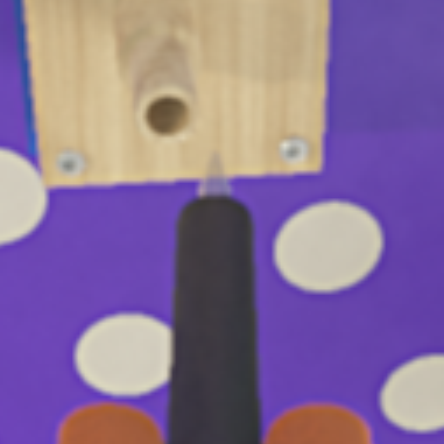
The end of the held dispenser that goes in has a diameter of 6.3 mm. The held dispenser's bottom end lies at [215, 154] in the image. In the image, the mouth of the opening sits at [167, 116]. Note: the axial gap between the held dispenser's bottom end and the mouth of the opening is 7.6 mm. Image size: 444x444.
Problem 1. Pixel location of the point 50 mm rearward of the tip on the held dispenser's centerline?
[214, 390]
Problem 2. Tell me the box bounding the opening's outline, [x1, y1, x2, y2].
[144, 95, 191, 136]
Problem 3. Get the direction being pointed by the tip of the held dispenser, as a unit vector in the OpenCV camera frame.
[0.01, -0.60, 0.80]
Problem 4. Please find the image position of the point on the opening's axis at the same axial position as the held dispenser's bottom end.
[171, 141]
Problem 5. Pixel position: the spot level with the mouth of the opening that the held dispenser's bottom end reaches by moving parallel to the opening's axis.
[209, 128]
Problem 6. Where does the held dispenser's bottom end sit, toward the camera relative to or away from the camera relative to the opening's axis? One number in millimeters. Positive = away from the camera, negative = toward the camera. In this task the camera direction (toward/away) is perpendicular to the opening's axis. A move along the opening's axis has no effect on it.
3.4
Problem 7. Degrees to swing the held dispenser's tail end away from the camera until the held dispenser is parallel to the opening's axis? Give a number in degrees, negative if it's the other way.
-2
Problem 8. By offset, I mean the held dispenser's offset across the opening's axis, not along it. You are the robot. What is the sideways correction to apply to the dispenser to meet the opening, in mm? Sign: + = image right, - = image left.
-6.0 mm
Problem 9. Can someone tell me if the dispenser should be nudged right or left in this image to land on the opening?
It should be nudged left.
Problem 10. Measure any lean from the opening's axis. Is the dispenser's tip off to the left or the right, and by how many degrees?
The right, 6°
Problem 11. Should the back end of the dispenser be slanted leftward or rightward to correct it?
It should be slanted rightward.
